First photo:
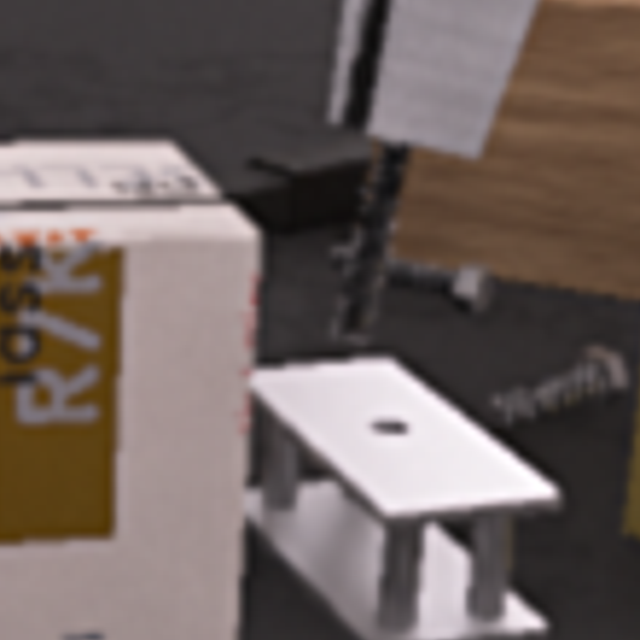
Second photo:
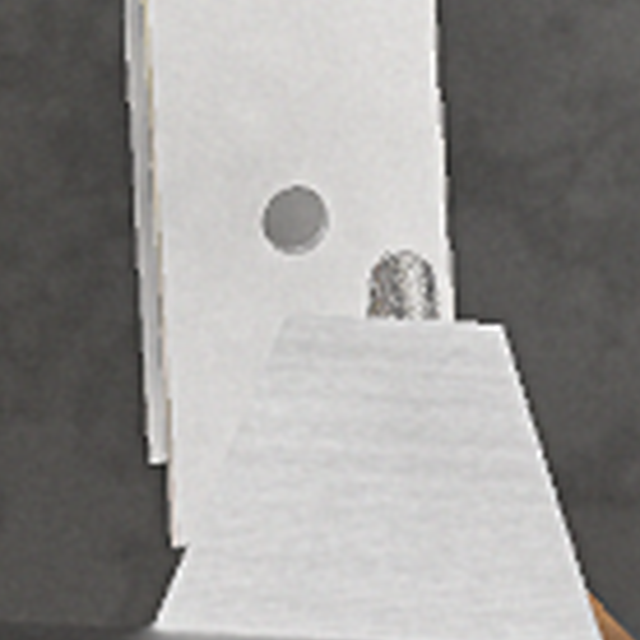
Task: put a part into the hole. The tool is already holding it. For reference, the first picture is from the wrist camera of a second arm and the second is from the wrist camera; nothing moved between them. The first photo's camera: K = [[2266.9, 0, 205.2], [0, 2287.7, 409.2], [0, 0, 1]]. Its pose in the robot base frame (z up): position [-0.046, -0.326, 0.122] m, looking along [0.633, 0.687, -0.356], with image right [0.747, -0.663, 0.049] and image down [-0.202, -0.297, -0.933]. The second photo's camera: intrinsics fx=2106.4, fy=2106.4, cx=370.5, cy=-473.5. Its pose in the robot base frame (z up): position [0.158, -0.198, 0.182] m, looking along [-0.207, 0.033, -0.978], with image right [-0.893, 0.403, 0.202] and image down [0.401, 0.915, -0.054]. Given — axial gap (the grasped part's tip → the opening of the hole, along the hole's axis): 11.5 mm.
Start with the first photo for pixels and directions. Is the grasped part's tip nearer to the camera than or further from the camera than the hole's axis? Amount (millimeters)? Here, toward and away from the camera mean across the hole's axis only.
Nearer, 1 mm

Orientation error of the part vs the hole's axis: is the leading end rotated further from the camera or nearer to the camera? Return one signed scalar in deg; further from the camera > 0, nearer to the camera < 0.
-12.2

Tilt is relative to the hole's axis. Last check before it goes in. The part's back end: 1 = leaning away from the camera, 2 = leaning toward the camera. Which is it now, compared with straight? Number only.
1
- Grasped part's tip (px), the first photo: (348, 338)
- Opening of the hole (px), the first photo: (390, 426)
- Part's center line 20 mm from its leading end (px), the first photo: (388, 178)
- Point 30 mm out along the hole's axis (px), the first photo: (409, 194)
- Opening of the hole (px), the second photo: (296, 220)
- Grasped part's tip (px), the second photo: (403, 281)
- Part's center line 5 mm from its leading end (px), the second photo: (401, 312)
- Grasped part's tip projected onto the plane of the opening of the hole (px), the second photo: (370, 237)
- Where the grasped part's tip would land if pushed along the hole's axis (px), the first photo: (342, 425)

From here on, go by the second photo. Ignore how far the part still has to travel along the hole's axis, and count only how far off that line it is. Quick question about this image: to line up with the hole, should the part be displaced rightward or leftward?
It should be displaced leftward.

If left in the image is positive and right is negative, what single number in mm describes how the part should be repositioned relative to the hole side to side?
+6 mm

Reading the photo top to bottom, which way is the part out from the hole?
Toward the bottom

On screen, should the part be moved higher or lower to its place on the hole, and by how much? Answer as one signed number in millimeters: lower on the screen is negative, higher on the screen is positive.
+2 mm
